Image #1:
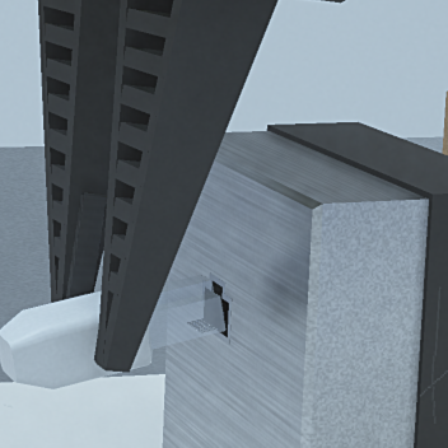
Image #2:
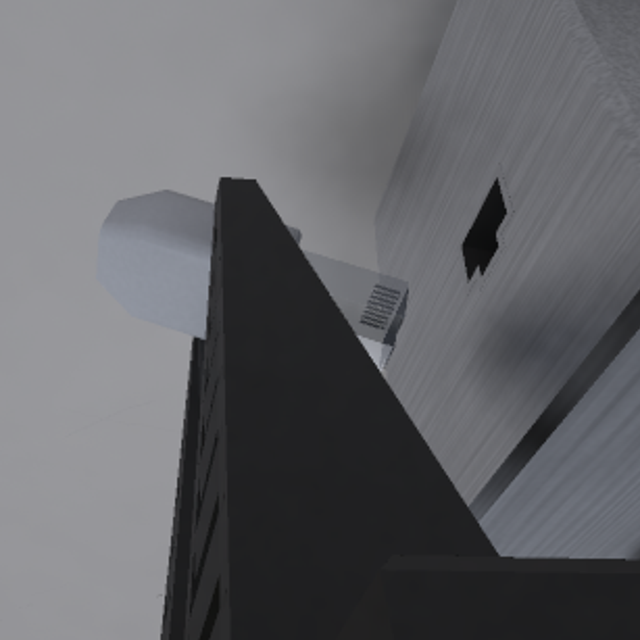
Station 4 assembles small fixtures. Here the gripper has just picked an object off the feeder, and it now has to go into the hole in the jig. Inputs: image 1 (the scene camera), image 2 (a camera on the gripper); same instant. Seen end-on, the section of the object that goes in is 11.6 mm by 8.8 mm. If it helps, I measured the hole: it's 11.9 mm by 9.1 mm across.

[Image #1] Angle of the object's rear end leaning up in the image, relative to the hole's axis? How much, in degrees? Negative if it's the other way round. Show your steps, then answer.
Tip at [211, 305]
30 mm back along its center line: [57, 344]
If it were straight, that would be at [56, 314]
The difference has a component of 29.7 px down in the image
At about 5.62 px/mm, that's 29.7 / 5.62 = 5.3 mm
Its rear end leans asin(5.3 / 30) = 10° that way, so its tip points up in the image
So: -10
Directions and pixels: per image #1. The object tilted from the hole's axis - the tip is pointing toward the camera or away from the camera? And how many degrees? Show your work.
If it were straight, the object would be seen about 67° from end-on
It's seen about 71° from end-on
Its rear end leans 71 - 67 = 4° away from the camera, so its tip points toward the camera
So: Toward, 4°
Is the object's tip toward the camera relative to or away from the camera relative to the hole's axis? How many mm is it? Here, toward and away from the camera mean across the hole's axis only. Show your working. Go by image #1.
Image #1: tip at [211, 305], hole at [216, 312]
Image #2: tip at [393, 329], hole at [482, 230]
Let g be the gap along the axis, d the offset away from image #1's camera, and s the offset downward in image #1
s ≈ -1.2 mm
In image #1 it looks 0.8 mm out along the axis: 0.92 g + 0.39 d = 0.8
In image #2 it looks 14.7 mm across the axis (down is positive): -0.93 d - 0.38 s = 14.7
Solving: g = 7.4 mm, d = -15.3 mm
So: Toward, 15.3 mm
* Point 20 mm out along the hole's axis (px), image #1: [118, 317]
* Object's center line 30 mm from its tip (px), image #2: [176, 262]
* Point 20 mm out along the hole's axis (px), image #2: [323, 203]
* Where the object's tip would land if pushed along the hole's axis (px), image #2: [447, 338]
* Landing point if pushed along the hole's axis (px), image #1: [248, 303]
